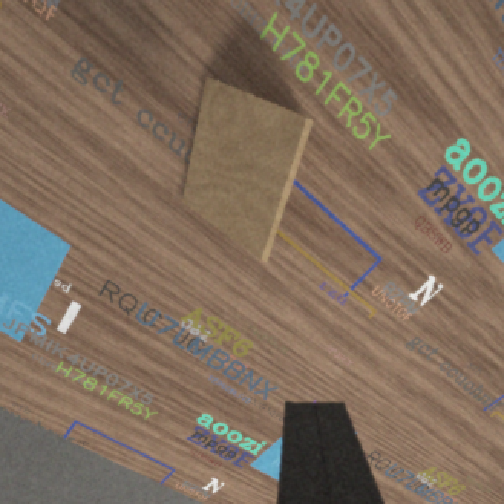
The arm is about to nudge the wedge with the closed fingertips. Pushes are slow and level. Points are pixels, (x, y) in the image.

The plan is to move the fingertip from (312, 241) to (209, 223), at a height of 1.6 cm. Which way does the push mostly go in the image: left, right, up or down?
left

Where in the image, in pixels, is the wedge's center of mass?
(252, 170)

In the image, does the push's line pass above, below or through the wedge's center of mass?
Below it

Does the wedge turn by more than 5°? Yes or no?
Yes
